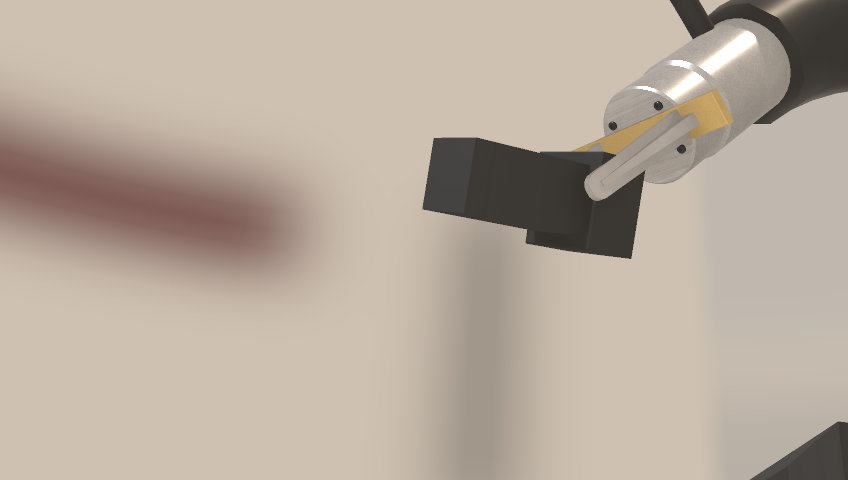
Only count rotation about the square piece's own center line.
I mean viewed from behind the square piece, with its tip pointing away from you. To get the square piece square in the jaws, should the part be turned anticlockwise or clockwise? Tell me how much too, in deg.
17° clockwise
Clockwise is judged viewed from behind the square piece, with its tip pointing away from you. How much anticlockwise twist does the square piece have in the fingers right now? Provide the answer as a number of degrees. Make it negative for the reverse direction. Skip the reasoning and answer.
17
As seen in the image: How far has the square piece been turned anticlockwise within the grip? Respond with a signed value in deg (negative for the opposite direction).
-17
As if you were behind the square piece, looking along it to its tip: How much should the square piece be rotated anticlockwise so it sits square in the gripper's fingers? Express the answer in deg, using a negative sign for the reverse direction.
-17
